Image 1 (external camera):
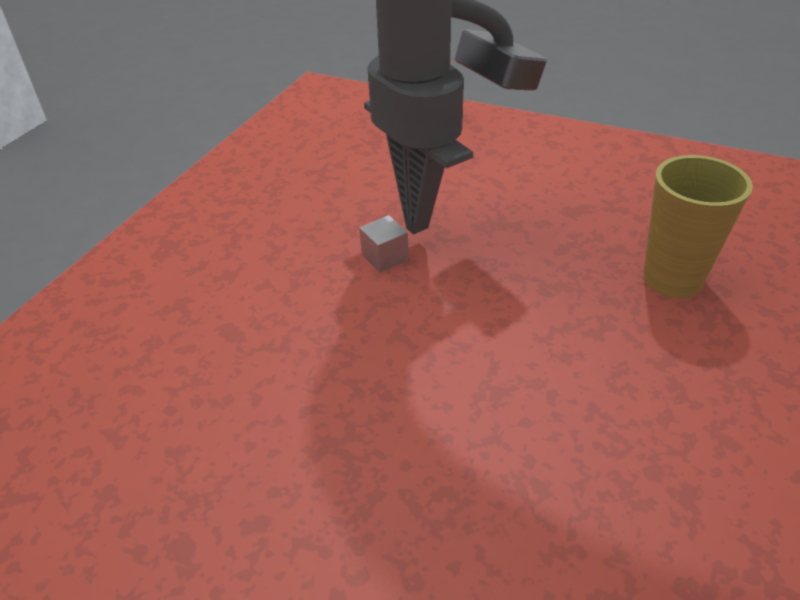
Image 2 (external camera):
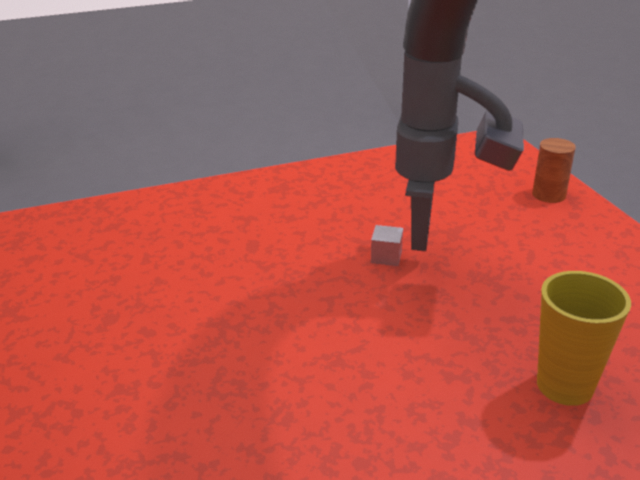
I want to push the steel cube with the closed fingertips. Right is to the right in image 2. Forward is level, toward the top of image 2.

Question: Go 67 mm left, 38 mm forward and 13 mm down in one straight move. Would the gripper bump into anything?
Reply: Yes.
